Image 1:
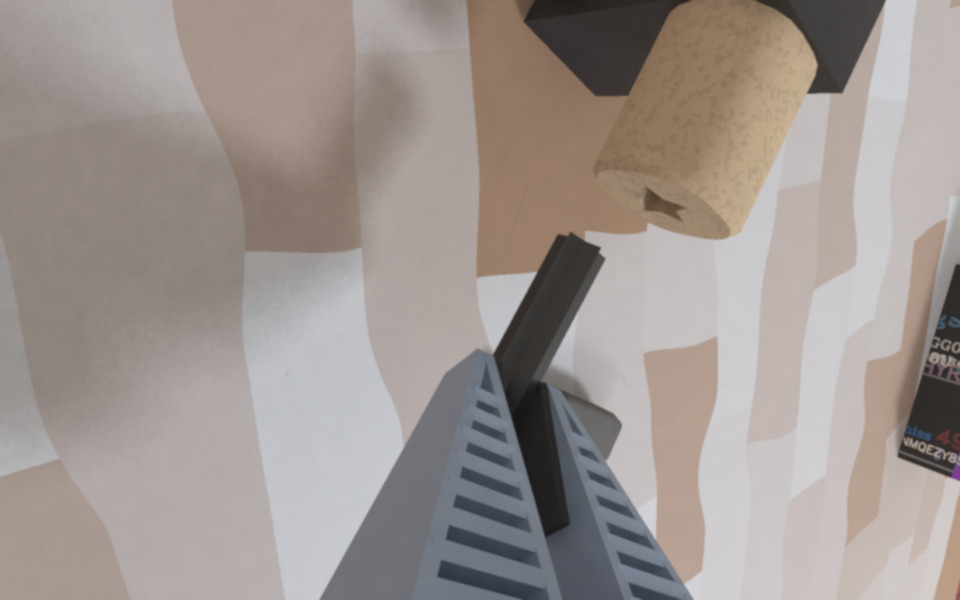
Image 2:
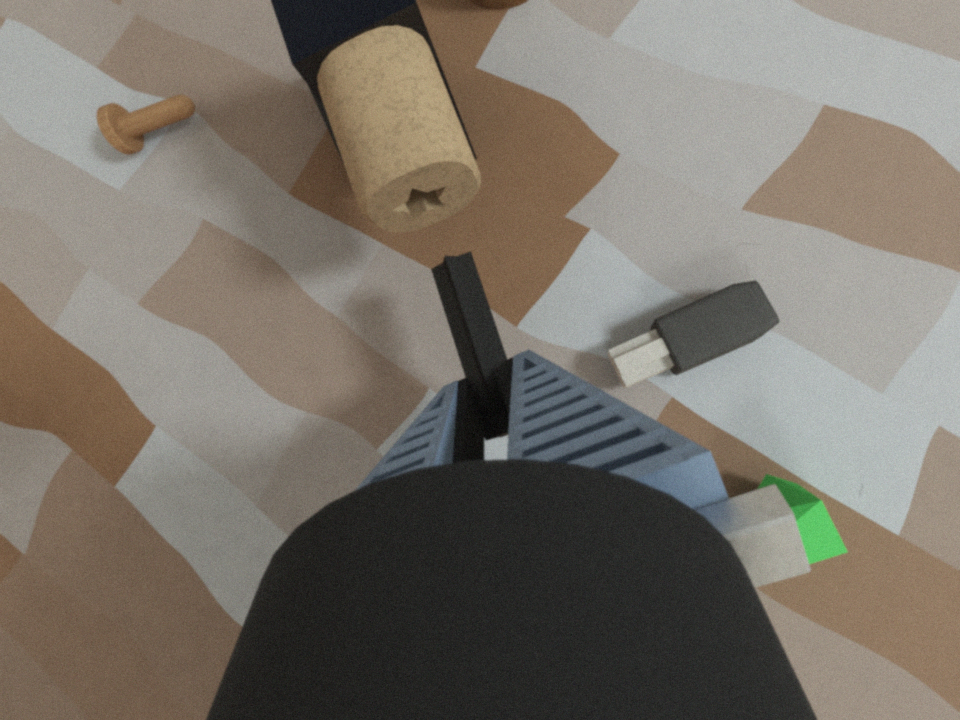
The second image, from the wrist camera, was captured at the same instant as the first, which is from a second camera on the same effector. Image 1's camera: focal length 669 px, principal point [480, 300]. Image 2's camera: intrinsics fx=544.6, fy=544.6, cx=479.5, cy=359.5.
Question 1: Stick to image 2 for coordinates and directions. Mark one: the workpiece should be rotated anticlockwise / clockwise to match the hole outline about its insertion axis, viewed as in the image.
clockwise

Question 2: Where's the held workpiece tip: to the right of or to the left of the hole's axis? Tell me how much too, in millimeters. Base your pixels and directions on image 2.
Right, 2.2 mm

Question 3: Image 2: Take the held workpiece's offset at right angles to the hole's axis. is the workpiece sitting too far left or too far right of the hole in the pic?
too far right

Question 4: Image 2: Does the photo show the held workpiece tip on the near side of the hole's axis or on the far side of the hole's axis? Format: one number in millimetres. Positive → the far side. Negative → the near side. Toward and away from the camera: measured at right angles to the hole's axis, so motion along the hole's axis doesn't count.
13.7

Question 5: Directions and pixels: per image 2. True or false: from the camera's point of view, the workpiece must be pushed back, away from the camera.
False

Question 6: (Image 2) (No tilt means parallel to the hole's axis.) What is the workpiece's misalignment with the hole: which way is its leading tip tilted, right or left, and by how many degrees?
Right, 2.2 degrees
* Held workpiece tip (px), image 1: [582, 244]
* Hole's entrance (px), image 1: [655, 203]
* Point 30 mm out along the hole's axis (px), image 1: [589, 339]
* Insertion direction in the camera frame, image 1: [0.45, -0.89, 0.08]
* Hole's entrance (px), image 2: [421, 202]
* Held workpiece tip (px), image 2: [453, 262]
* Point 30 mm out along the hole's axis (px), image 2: [463, 314]
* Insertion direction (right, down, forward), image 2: [-0.34, -0.92, 0.22]
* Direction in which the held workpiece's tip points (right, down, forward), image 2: [-0.30, -0.93, 0.21]
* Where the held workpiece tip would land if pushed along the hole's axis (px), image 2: [439, 224]
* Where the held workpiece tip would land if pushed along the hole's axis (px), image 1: [606, 197]

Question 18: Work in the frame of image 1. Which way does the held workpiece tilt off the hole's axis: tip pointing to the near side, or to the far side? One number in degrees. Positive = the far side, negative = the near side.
1.6
